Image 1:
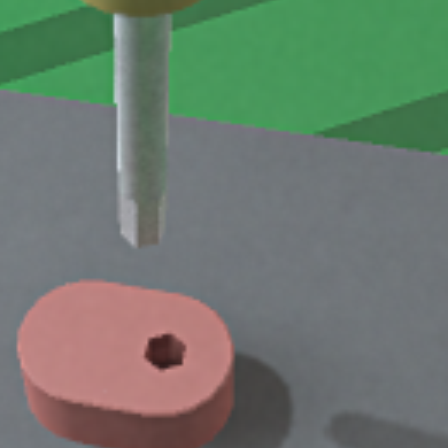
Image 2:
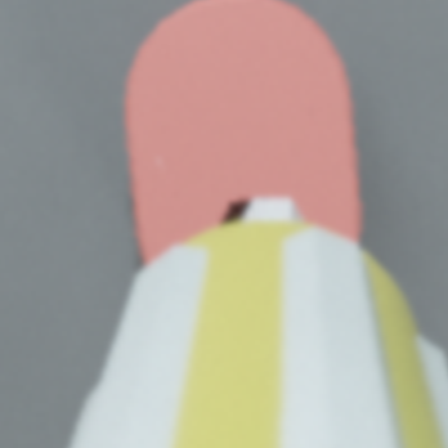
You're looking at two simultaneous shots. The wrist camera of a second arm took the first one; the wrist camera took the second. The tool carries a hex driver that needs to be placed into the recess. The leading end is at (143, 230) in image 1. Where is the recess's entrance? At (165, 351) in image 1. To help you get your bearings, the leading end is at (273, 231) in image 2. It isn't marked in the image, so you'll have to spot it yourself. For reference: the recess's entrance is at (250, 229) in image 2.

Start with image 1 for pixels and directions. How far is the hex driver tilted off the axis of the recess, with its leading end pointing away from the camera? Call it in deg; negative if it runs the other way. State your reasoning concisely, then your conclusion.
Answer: If it were straight, the hex driver would be seen about 36° from end-on
It's seen about 35° from end-on
Its back end leans 36 - 35 = 1° closer to the camera, so its leading end points farther from the camera
So: 1

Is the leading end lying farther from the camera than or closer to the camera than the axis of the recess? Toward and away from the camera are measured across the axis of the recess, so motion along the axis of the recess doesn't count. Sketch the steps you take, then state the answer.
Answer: Leading end at (143, 230), recess at (165, 351)
Gap along the axis ≈ 25.0 mm
Pushed straight in, it lands at (149, 334)
Its miss has a component of 17.9 px farther from the camera
Scale that way ≈ 6.05 px/mm
Offset = 17.9 / 6.05 = 3.0 mm
So: farther

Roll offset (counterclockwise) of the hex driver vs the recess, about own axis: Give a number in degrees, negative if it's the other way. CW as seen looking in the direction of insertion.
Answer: -5

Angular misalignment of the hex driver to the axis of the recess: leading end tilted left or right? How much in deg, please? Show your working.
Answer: Leading end at (143, 230)
30 mm back along its center line: (142, 77)
If it were straight, that would be at (132, 74)
The difference has a component of 9.6 px right
At about 8.87 px/mm, that's 9.6 / 8.87 = 1.1 mm
Its back end leans asin(1.1 / 30) = 2° that way, so its leading end points left
So: 2 degrees left
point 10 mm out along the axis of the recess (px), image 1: (163, 313)
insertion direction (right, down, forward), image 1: [0.06, 0.42, 0.91]
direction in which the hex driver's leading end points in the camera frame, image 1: [0.02, 0.41, 0.91]
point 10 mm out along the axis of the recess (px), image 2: (249, 244)
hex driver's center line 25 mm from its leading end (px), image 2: (271, 290)
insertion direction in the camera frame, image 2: [0.02, -0.12, 0.99]
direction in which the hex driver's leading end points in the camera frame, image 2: [0.03, -0.16, 0.99]
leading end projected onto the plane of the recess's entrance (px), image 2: (273, 197)

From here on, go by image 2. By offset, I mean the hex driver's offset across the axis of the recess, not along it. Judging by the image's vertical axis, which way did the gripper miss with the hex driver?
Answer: Up

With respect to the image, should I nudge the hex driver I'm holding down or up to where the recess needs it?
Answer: down
